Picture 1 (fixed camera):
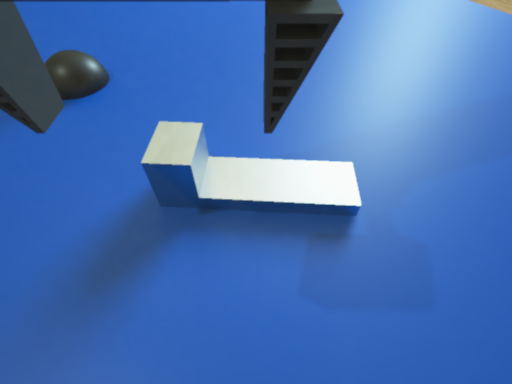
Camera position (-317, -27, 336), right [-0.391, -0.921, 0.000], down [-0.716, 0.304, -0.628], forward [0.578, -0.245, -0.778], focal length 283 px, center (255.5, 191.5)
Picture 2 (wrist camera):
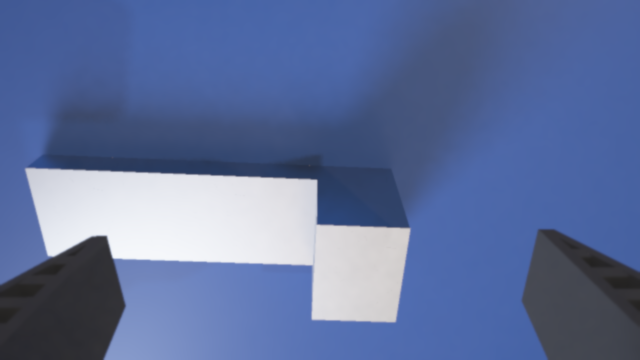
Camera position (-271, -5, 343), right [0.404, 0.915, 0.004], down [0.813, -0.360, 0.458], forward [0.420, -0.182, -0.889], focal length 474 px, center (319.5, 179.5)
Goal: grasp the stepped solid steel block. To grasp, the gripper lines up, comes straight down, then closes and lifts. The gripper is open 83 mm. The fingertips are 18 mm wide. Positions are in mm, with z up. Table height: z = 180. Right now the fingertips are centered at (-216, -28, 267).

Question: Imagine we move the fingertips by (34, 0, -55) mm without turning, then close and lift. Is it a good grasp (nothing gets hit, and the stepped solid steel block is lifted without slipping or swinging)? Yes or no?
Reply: Yes
